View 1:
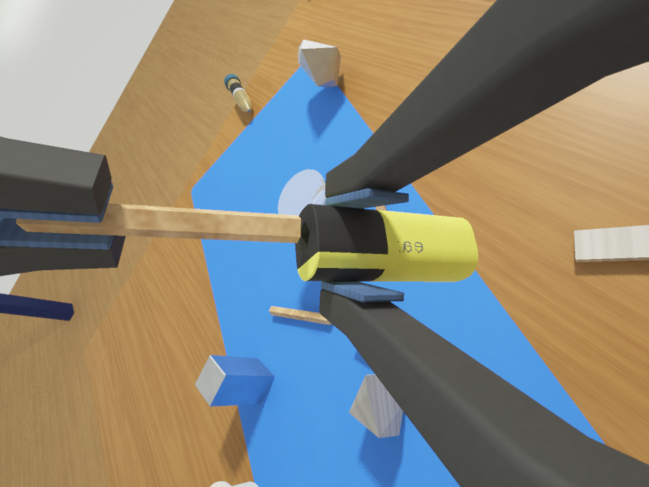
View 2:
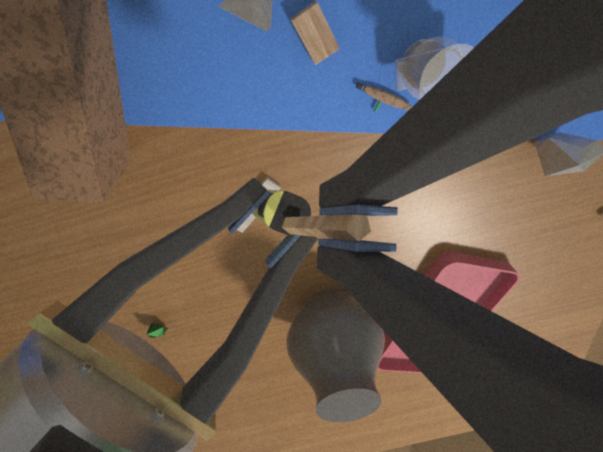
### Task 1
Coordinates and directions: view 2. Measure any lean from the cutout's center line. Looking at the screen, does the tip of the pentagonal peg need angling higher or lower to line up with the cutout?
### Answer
Higher
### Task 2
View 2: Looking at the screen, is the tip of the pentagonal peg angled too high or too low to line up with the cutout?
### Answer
Too low
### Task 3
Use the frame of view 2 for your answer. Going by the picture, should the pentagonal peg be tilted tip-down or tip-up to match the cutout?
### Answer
tip-up
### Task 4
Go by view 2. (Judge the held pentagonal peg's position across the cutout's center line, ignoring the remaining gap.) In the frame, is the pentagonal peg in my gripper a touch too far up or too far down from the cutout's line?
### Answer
down
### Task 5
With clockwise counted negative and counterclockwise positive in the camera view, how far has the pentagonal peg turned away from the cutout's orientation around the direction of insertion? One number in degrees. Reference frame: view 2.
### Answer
+18°
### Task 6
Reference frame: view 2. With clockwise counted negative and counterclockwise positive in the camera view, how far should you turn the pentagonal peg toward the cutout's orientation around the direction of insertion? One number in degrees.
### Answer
-18°
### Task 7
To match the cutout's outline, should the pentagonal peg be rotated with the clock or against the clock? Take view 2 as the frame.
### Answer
with
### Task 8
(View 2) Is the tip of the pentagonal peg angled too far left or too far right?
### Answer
Too far left
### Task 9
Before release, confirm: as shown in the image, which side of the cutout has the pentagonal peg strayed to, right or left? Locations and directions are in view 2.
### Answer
Left
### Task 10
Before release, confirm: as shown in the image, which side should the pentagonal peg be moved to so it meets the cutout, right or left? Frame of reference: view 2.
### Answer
Right
